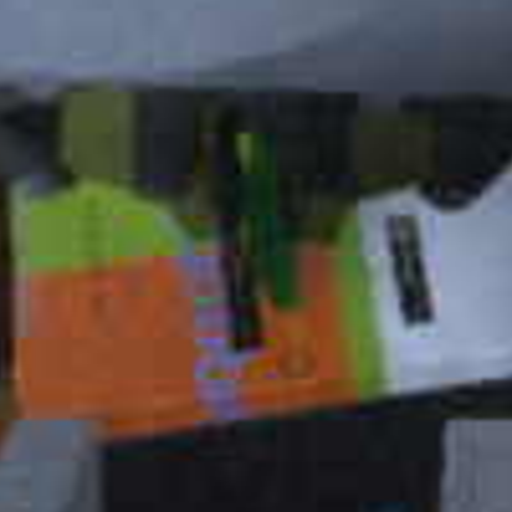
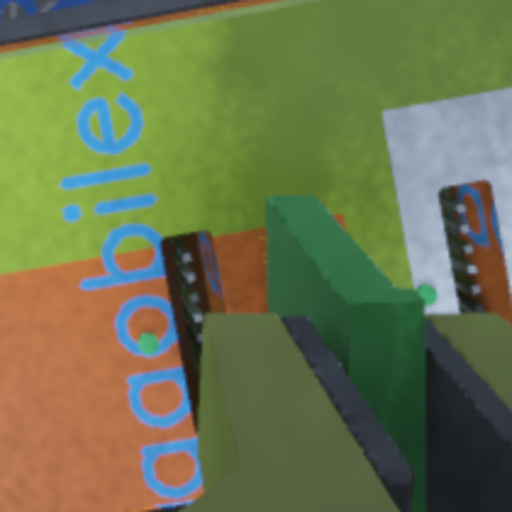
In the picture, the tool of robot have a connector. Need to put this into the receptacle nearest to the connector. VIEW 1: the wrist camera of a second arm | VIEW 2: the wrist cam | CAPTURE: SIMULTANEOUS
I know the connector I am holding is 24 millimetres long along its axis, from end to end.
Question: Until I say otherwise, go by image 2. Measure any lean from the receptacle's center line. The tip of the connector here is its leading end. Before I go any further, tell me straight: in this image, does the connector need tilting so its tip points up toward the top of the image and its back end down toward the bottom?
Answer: No

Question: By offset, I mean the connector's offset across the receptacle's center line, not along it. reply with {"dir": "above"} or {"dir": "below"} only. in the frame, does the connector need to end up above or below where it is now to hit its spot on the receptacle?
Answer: {"dir": "below"}

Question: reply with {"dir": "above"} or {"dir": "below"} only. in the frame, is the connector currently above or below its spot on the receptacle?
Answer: {"dir": "above"}

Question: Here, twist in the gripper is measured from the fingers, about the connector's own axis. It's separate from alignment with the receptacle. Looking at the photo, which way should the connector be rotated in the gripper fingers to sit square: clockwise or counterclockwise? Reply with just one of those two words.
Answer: clockwise

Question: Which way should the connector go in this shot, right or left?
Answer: It should go left.

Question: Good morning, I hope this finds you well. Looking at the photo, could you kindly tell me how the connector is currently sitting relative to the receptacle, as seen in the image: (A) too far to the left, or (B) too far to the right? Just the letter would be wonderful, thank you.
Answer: B

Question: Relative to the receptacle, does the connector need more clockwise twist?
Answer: No.

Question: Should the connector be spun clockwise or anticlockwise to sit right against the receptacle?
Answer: anticlockwise
